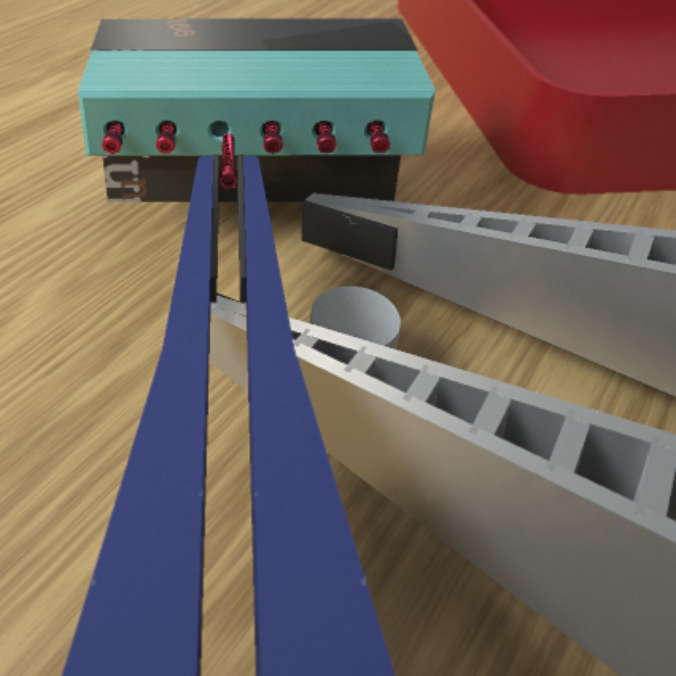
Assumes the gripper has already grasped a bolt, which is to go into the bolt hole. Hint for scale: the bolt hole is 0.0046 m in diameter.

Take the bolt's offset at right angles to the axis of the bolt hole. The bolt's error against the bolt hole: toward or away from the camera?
Away

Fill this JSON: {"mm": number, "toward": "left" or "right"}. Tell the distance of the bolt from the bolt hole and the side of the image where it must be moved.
{"mm": 2.2, "toward": "left"}

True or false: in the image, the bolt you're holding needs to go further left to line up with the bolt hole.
True

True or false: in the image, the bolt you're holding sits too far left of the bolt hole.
False
